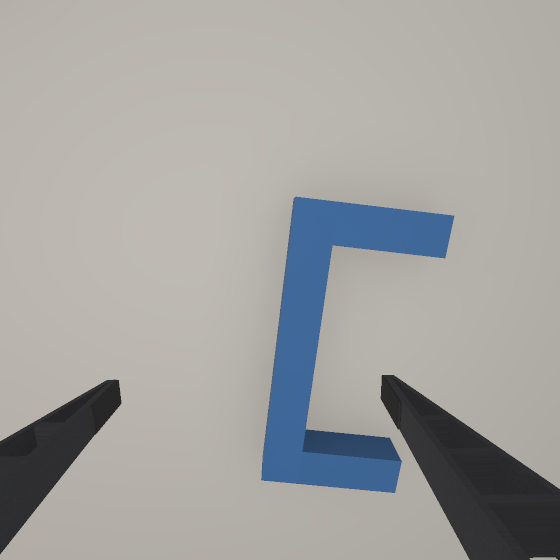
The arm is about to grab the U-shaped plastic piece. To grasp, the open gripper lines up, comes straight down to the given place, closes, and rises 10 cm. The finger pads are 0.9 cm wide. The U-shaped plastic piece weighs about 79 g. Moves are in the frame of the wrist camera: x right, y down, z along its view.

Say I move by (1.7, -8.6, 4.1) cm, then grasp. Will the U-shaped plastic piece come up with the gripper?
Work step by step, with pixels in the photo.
Open fingertips: (199, 176) and (389, 173)
Their height above the table: 0.7 cm
Way in: clear.
Between the pads: nothing. They close 0.6 cm to the side of it.
Answer: No
